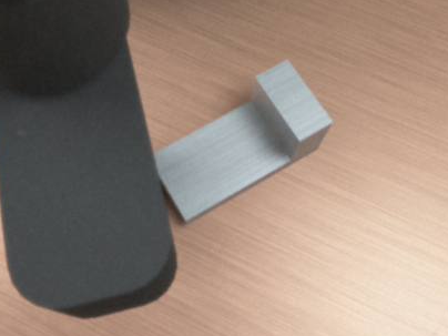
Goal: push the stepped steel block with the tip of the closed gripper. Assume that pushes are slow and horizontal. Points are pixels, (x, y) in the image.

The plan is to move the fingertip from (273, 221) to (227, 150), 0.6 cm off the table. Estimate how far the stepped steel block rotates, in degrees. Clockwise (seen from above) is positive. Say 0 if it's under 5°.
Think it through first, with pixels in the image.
In the image, it goes mostly up.
The center of mass is at (255, 137). Projected to the push's height, it's at (253, 141).
The push's line passes left of the center of mass.
Pushing up, left of the center of mass, turns it clockwise.
Answer: 38
